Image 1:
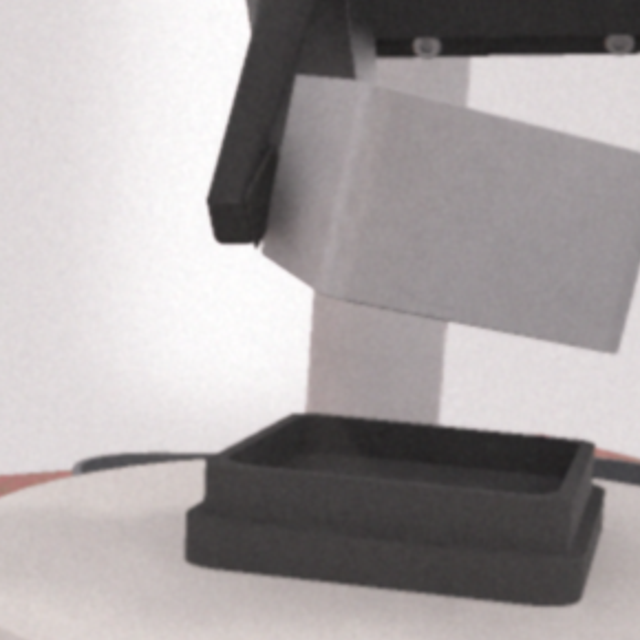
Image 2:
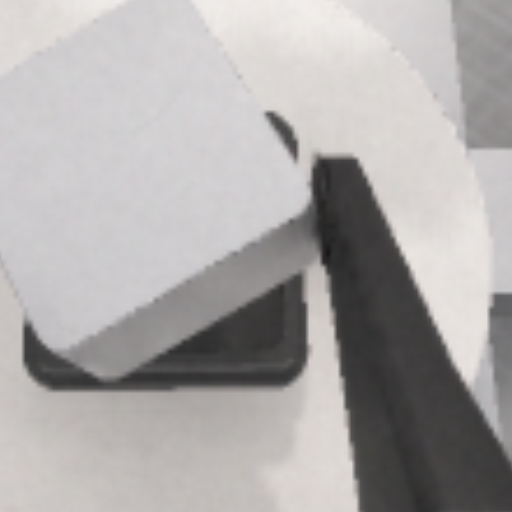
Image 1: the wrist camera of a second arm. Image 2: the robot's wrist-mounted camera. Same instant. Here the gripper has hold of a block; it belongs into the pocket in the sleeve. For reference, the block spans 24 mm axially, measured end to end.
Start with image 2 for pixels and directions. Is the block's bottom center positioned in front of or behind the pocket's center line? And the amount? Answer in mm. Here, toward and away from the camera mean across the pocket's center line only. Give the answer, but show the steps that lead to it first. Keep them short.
Image 2: bottom at (153, 211), pocket at (161, 234)
Image 1: bottom at (430, 301), pocket at (416, 450)
Let g be the gap along the axis, d the offset away from image 2's camera, and s the offset to the right in image 2
s ≈ -0.6 mm
In image 2 it looks 3.7 mm out along the axis: 0.3 g + 0.95 d + 0.01 s = 3.7
In image 1 it looks 19.2 mm out along the axis: 0.98 g - 0.18 d = 19.2
Solving: g = 19.2 mm, d = -2.2 mm
So: In front, 2.2 mm

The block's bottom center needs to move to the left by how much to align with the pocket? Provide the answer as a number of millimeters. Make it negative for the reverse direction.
-0.6

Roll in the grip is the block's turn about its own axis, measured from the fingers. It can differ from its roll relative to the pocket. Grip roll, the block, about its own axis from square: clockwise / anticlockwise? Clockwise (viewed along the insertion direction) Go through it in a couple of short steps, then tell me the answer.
Across its bottom, its midline runs from (43, 277) to (265, 145)
Square in the fingers, that would run from (30, 220) to (283, 202)
So it's rolled about 28° anticlockwise
So: Anticlockwise

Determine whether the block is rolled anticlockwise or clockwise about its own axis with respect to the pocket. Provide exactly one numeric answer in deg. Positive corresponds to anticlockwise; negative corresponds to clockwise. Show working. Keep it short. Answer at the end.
Across its bottom, its midline runs from (43, 277) to (265, 145)
Matched to the pocket, that would run from (30, 220) to (283, 202)
So it's rolled about 28° anticlockwise
So: +28

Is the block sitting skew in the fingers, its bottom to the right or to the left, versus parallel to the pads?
Right
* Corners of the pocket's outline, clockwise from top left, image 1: (218, 461), (304, 413), (582, 441), (556, 497)
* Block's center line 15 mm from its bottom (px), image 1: (457, 186)
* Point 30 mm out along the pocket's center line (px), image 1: (432, 216)
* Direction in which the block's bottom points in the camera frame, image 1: [-0.23, 0.95, 0.21]
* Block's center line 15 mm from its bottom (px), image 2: (130, 179)
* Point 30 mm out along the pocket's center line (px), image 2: (150, 171)
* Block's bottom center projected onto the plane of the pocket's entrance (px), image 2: (160, 248)
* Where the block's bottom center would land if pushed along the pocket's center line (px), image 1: (420, 447)

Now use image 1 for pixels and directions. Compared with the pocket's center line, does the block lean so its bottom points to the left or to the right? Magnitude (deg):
Left, 9°

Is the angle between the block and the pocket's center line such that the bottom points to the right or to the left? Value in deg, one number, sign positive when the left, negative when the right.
+9
